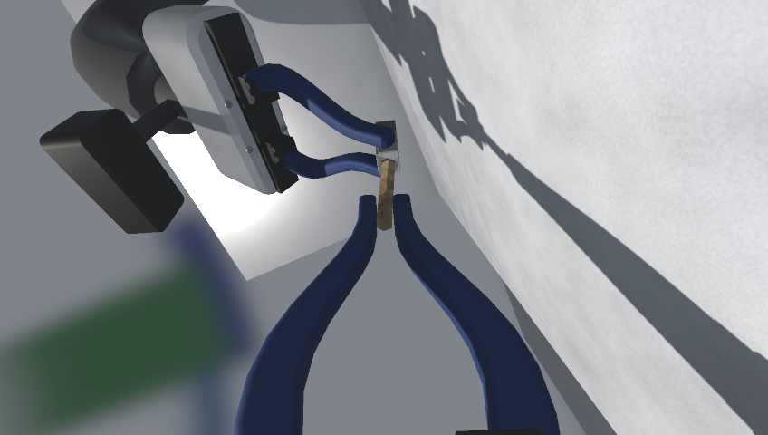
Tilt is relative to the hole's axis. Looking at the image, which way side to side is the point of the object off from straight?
Right

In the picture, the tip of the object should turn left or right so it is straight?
left

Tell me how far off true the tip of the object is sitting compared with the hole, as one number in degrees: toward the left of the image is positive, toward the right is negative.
-5°
